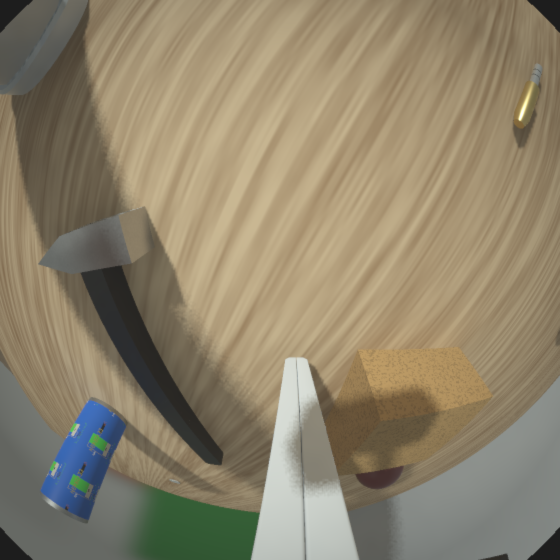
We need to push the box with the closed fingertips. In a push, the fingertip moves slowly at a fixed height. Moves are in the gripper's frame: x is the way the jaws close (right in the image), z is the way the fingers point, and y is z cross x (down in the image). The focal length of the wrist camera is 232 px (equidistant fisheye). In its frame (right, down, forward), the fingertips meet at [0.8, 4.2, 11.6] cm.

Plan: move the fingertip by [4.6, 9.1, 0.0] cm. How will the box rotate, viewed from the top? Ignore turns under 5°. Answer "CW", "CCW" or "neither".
CCW

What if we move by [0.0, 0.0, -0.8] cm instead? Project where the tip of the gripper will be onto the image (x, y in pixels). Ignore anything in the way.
[296, 371]

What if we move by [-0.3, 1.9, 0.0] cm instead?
[287, 382]
